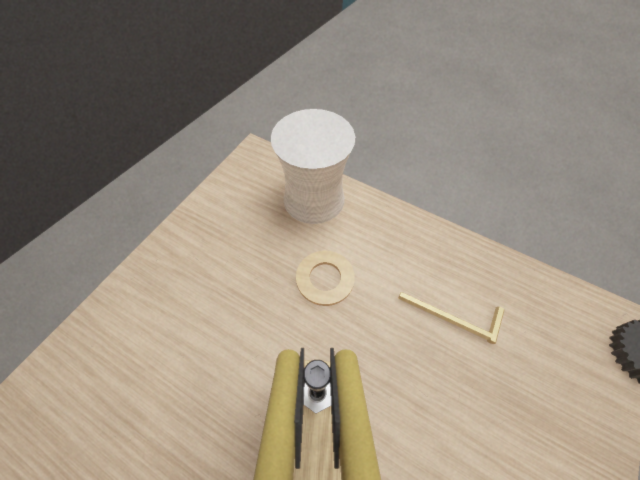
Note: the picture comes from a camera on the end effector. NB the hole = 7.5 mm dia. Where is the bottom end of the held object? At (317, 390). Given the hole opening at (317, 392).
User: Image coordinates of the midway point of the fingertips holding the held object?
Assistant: (317, 366)

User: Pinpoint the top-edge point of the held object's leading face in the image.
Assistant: (317, 383)

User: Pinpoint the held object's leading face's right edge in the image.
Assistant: (323, 390)

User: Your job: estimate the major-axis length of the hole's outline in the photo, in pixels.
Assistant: 18 px

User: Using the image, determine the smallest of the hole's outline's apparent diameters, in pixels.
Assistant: 16 px

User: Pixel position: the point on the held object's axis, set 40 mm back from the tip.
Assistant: (317, 375)

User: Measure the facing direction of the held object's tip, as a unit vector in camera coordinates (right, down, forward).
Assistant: [0.00, 0.50, 0.87]

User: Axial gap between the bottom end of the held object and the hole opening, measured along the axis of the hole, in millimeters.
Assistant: Hard to tell from nearly end-on: about 0 to 14 mm. A side view would help.

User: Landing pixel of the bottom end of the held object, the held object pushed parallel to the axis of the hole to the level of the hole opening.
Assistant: (317, 392)

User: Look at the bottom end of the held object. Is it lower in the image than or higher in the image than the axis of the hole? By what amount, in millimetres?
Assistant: 0 mm

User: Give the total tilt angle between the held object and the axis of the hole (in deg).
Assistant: 0°
